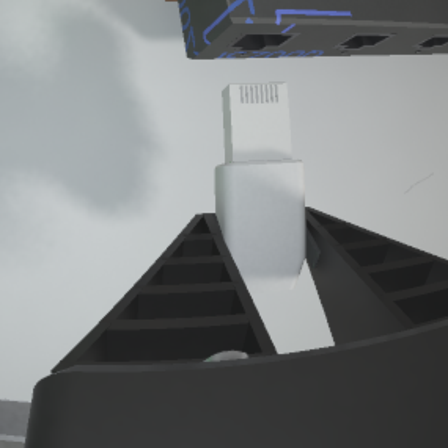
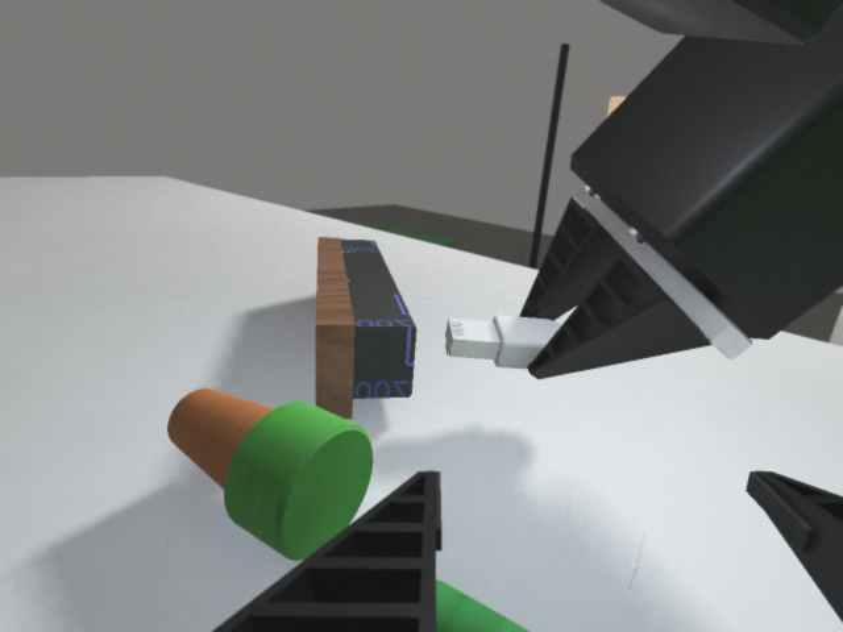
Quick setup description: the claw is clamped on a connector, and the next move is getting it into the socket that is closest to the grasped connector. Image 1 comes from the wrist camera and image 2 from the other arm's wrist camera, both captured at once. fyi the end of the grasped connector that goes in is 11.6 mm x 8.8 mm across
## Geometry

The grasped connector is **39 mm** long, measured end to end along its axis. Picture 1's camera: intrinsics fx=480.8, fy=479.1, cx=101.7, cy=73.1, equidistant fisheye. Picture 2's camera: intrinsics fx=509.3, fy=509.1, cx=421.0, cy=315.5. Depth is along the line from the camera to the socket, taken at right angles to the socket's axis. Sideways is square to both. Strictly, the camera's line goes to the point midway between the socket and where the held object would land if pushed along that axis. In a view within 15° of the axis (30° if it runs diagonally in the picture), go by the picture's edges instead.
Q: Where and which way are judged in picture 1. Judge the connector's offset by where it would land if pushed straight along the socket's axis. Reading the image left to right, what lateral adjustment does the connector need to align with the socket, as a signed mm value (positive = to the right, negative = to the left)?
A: +3.6 mm
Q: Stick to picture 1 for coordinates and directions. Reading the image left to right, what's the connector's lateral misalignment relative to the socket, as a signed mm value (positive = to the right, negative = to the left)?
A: -3.6 mm
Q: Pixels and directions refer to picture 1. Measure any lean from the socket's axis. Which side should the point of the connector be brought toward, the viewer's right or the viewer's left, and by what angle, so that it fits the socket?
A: The viewer's left, 5.6°
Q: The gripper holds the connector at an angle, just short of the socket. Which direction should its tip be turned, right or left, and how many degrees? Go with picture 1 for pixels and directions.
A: Left, 5.6 degrees
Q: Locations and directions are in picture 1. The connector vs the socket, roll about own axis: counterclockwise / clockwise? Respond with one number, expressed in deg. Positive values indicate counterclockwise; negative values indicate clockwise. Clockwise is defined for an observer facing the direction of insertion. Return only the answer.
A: 12.8
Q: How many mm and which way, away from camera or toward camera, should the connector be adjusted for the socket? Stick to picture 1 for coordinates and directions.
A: 7.9 mm away from the camera.
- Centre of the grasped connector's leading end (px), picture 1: (253, 86)
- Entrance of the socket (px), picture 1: (262, 40)
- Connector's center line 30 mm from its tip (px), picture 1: (259, 240)
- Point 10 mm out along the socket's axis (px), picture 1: (271, 84)
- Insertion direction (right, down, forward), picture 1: [-0.09, -0.96, 0.28]
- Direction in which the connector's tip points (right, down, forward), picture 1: [0.00, -0.97, 0.25]
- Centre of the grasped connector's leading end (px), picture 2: (448, 336)
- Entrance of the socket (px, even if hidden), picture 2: (408, 342)
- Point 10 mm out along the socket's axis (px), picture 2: (438, 341)
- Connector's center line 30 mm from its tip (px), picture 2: (540, 343)
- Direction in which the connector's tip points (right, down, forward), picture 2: [-0.99, -0.08, -0.13]
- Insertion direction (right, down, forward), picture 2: [-0.98, 0.00, -0.19]
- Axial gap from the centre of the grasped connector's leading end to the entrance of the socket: 11.3 mm
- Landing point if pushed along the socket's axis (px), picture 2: (413, 337)
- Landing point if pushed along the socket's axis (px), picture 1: (243, 32)
